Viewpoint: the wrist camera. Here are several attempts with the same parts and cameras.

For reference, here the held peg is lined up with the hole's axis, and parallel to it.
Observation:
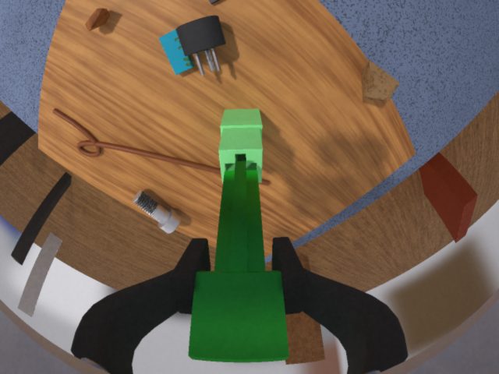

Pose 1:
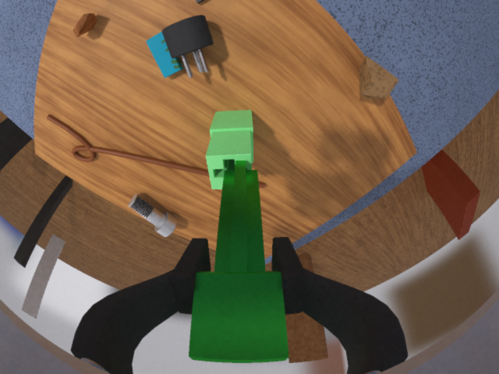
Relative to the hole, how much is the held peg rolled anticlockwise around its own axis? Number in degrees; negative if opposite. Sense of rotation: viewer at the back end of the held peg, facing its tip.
-1

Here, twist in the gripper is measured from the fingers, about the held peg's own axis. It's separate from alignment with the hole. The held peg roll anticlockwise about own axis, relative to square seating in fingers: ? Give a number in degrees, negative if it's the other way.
0

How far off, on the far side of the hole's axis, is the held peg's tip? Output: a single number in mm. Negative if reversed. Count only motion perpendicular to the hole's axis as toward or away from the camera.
-0.7

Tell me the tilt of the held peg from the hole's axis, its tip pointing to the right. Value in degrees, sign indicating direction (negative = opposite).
0

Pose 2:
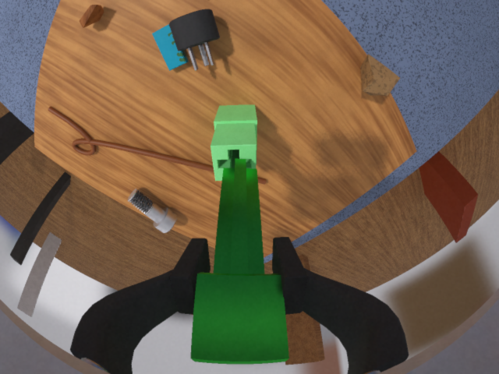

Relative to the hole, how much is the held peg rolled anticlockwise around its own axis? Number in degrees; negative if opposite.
-4

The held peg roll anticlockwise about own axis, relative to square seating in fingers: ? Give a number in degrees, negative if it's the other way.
-4

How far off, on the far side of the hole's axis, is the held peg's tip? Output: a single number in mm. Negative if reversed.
+2.7

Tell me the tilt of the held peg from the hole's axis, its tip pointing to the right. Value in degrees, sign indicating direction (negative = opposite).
0

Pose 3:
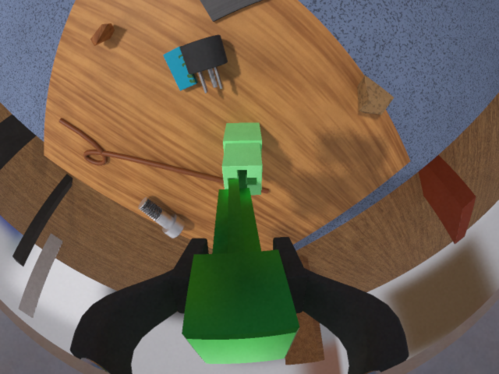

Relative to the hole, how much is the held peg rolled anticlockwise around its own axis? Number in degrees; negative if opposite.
0

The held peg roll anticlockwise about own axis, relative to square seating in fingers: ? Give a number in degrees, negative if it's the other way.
+1

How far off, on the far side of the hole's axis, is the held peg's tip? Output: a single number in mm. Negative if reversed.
-0.1

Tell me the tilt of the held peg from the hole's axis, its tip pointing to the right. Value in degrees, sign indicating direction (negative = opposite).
-3

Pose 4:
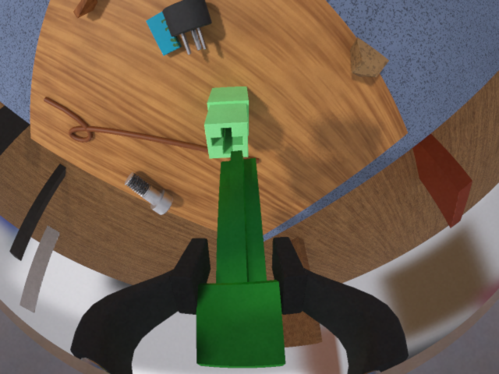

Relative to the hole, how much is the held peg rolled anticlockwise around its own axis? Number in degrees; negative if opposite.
+6

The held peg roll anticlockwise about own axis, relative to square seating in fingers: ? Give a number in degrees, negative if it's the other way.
+6

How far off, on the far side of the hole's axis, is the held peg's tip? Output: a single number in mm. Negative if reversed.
+2.1

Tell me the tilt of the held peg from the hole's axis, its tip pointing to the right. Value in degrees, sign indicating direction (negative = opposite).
0
